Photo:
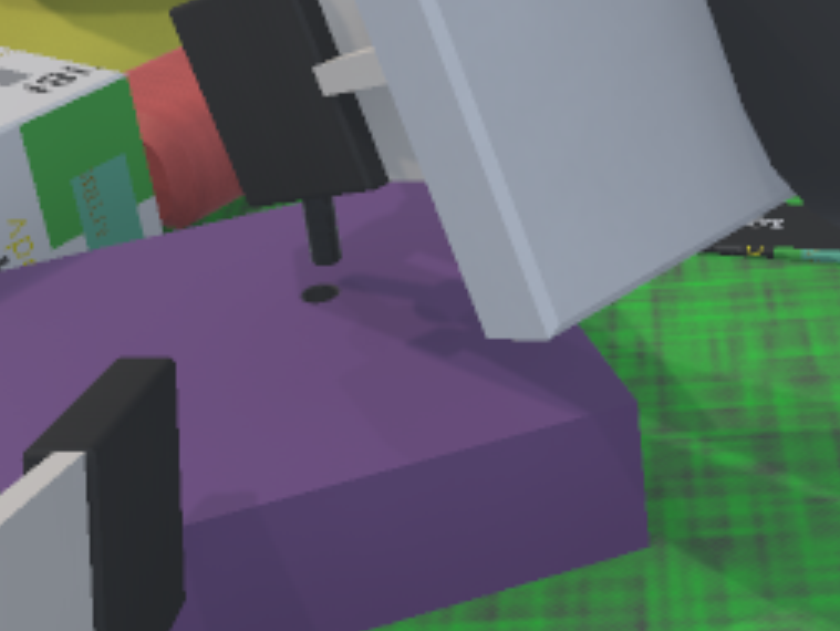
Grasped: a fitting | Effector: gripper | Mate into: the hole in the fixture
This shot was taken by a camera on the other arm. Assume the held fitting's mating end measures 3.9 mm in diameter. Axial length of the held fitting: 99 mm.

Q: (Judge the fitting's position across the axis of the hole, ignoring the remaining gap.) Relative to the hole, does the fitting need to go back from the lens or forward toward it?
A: Forward toward the lens, 3.5 mm.
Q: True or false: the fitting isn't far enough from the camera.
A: False
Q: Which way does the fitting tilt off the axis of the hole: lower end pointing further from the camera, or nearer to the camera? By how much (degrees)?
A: Further, 5°
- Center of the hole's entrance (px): [320, 293]
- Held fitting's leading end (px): [326, 258]
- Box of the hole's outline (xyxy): [302, 284, 338, 302]
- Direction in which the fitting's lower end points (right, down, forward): [0.06, 0.85, 0.53]
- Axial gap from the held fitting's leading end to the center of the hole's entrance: 2.9 mm
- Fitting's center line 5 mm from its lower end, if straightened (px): [320, 222]
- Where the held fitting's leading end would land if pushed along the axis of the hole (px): [330, 278]
